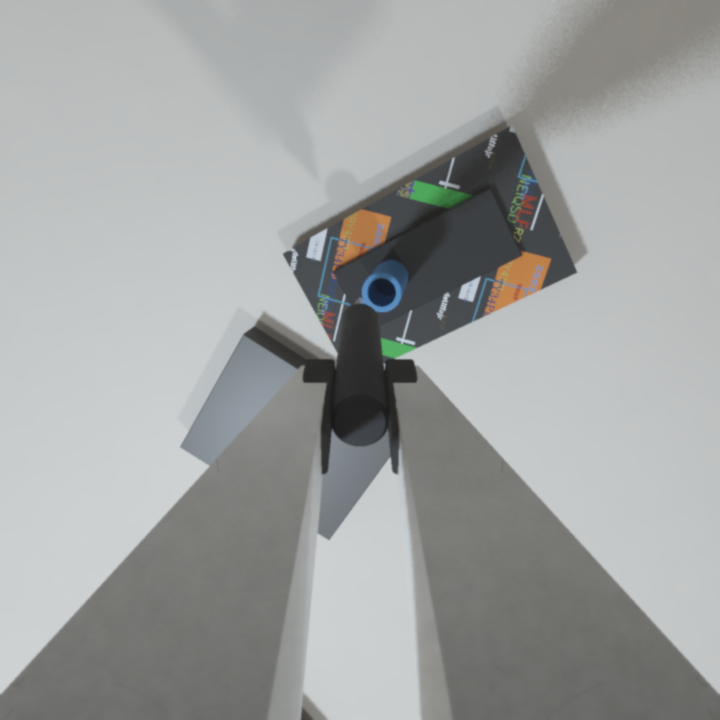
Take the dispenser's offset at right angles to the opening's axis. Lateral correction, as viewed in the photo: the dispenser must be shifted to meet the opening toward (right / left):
Right
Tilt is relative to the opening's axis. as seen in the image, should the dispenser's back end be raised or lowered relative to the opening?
it should be raised.
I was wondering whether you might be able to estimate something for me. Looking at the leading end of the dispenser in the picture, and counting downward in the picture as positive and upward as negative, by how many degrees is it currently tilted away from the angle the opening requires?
-5°
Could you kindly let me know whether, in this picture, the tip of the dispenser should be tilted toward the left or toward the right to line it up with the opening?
The tip should be tilted toward the right.
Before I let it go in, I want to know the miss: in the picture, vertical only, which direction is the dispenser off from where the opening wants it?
Down
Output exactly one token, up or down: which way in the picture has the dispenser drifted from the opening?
down
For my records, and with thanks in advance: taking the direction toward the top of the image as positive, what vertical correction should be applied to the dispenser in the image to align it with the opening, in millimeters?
+1.8 mm
